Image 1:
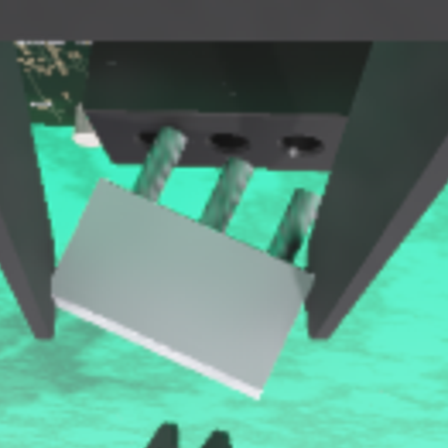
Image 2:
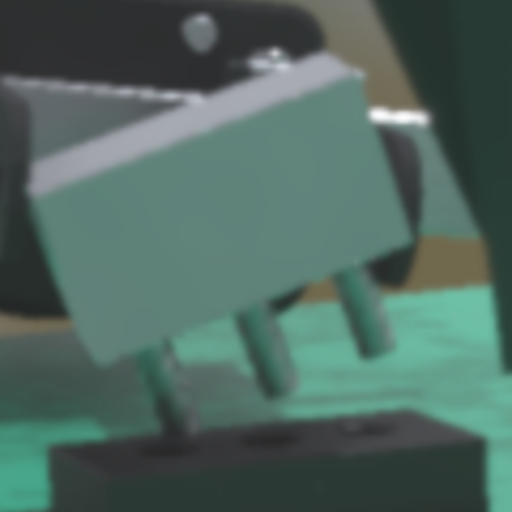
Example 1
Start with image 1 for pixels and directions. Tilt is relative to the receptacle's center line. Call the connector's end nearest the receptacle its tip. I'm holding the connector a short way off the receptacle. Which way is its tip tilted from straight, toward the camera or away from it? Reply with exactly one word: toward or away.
toward
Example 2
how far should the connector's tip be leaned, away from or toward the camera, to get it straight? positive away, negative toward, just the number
+7°
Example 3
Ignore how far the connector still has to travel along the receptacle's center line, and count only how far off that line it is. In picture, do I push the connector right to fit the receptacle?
No
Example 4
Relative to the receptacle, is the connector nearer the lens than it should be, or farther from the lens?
Nearer
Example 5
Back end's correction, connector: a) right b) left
a
